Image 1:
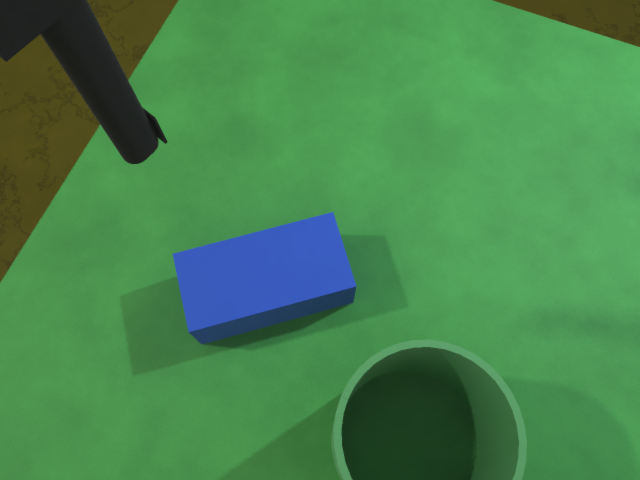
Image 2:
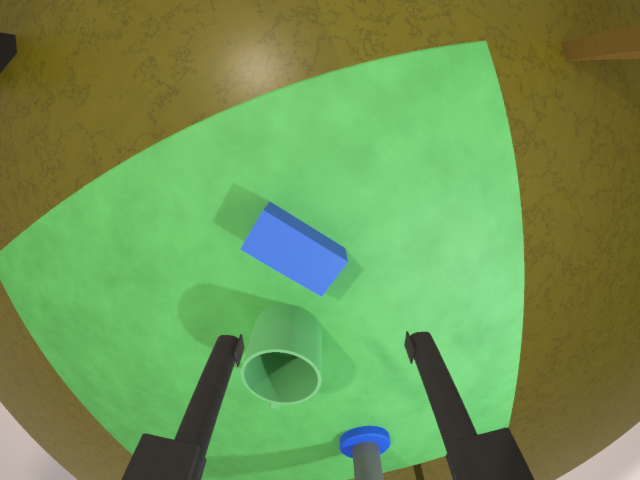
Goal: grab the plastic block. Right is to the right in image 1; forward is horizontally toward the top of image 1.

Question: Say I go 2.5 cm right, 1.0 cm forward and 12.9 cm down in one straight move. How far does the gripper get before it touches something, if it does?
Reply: All the way
